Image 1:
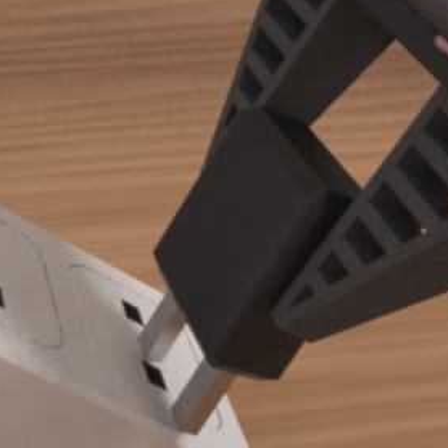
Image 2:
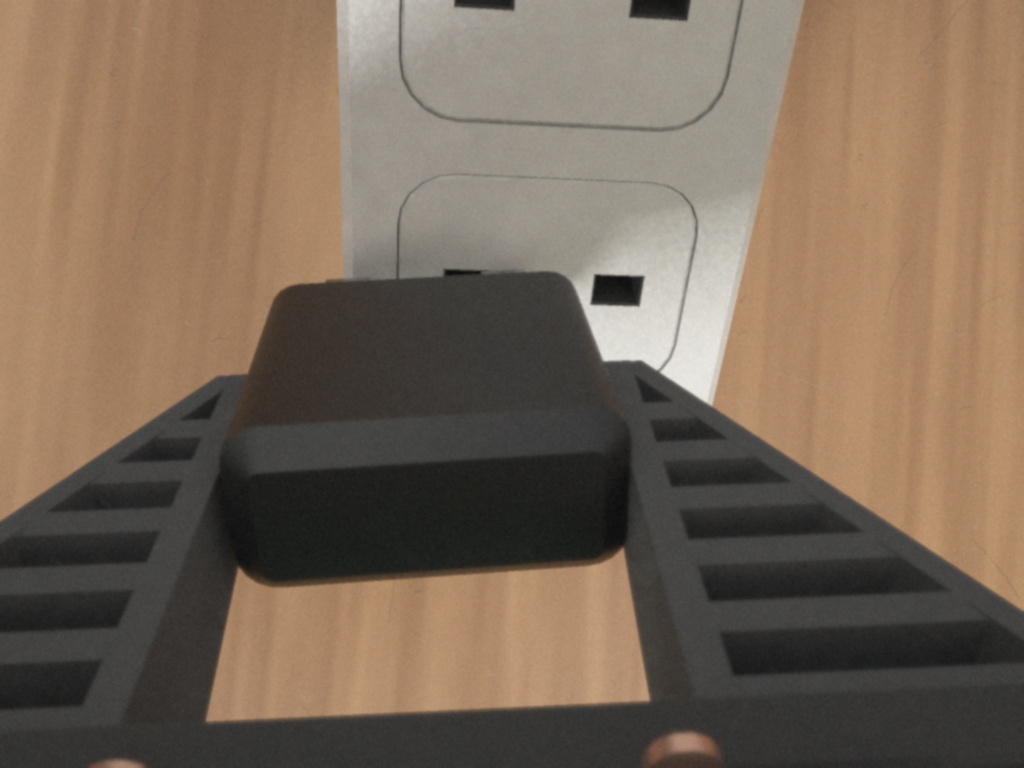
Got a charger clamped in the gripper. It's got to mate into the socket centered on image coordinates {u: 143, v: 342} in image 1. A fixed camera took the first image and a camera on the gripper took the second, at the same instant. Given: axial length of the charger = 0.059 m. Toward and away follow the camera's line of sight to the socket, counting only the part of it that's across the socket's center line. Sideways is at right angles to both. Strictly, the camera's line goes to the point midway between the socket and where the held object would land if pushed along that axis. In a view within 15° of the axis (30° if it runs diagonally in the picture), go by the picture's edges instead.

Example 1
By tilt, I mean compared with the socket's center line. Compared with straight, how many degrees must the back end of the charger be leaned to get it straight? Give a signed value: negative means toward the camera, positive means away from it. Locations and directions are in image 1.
+4°
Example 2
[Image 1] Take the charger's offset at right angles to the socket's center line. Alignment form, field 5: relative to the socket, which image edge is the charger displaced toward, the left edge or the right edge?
Right edge
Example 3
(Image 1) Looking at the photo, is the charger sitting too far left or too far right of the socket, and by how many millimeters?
Too far right, 9.2 mm
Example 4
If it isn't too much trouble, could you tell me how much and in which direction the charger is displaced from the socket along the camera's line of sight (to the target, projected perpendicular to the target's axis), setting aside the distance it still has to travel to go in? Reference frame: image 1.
14.5 mm toward the camera
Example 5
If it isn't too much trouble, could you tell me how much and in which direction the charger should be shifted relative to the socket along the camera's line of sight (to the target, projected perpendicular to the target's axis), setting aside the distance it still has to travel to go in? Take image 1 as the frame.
14.5 mm away from the camera
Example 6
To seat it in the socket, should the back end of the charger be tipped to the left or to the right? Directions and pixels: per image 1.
right
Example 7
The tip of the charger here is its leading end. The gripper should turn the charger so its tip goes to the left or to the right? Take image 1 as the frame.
So the tip goes to the left.
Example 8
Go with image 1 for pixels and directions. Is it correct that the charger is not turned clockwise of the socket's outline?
Yes
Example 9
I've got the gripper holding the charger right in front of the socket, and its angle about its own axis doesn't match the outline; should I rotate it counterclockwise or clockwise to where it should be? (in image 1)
Rotate it 5° clockwise.
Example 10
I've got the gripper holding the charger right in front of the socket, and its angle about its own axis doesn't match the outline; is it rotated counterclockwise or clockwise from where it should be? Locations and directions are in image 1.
It's rotated 5° counterclockwise from where it should be.
